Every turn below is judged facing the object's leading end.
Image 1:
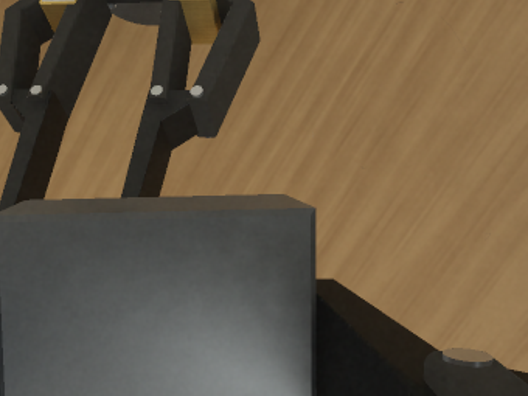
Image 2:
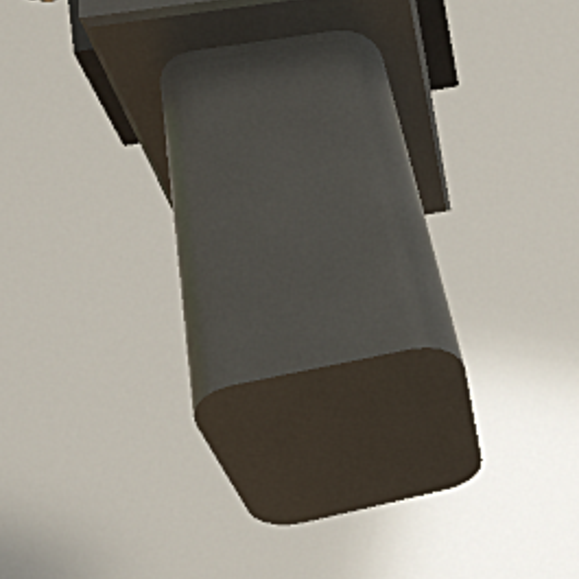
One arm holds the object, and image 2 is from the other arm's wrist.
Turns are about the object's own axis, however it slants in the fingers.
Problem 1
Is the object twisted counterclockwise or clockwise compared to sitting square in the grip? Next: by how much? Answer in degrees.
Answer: 2° clockwise

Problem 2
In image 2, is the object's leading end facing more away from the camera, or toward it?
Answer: toward
